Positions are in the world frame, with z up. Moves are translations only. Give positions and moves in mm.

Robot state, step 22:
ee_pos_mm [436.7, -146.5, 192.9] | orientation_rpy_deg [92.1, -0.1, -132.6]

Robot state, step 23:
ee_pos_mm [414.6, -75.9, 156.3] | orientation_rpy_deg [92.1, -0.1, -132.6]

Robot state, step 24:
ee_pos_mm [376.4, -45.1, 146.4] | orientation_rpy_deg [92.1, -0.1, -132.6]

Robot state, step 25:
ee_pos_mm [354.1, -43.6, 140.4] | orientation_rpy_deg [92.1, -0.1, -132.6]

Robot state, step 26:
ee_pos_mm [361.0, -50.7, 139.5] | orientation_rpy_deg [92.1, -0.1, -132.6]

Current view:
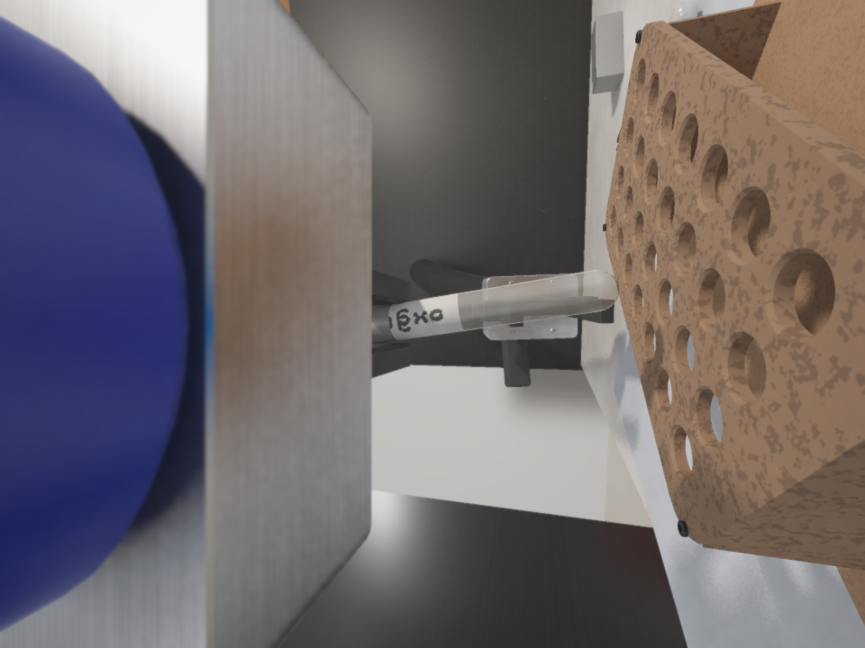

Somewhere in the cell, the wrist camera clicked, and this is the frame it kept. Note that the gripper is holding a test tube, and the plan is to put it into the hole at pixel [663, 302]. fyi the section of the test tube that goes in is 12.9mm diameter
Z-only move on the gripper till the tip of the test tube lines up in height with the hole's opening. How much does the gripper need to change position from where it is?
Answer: [0.0, 0.0, -15.3]
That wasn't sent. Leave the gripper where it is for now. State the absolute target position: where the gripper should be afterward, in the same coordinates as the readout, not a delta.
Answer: [361.0, -50.7, 139.5]
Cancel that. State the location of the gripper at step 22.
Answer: [436.7, -146.5, 192.9]
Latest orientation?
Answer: [92.1, -0.1, -132.6]
